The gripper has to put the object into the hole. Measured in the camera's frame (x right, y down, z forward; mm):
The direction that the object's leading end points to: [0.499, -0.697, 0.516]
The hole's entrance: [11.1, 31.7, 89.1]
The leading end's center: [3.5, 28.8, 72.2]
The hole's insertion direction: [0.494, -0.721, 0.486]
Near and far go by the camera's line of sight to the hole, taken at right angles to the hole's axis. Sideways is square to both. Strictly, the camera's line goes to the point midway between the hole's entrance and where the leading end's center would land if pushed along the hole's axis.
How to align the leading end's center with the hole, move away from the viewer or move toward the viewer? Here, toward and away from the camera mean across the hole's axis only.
Away
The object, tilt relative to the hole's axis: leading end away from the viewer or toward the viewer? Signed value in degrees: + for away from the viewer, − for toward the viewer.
2
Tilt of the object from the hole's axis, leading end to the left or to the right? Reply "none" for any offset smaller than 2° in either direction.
none
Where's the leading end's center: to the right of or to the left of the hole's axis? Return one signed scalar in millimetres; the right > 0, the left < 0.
-3.7
